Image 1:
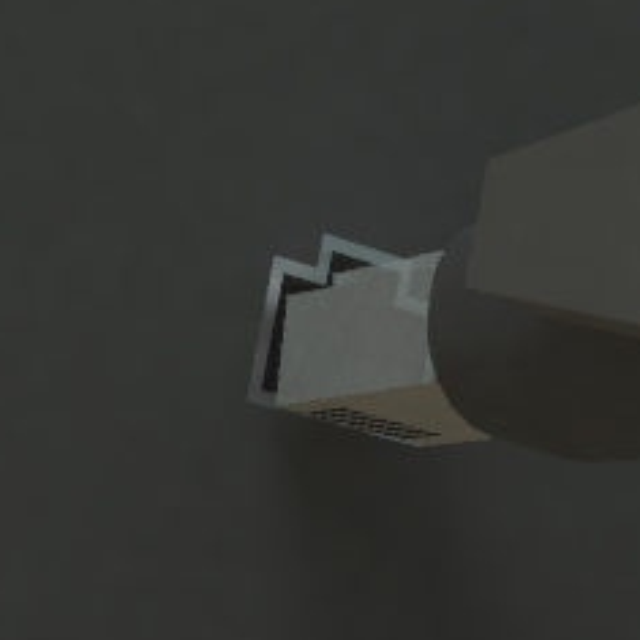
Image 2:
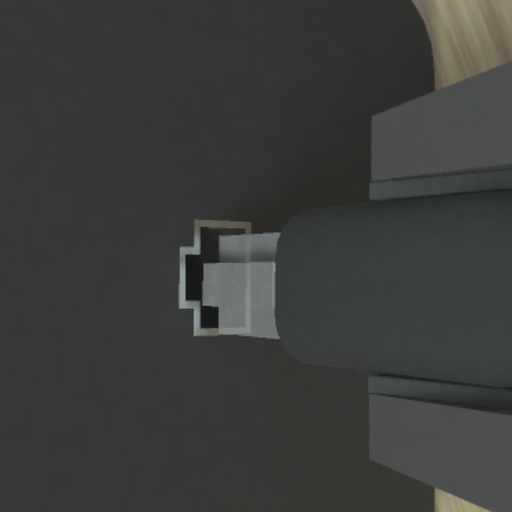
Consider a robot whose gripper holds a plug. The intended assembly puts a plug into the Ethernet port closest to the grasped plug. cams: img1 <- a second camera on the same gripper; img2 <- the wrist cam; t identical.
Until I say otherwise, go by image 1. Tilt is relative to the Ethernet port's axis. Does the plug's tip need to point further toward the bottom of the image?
No

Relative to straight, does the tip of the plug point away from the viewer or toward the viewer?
toward

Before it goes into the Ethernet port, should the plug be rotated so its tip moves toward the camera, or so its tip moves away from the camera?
It should be rotated so its tip moves away from the camera.

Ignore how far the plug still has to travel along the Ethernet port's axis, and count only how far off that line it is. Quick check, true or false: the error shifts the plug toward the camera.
True

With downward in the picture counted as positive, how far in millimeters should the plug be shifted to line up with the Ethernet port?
-1 mm

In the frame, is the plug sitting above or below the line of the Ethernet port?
Below
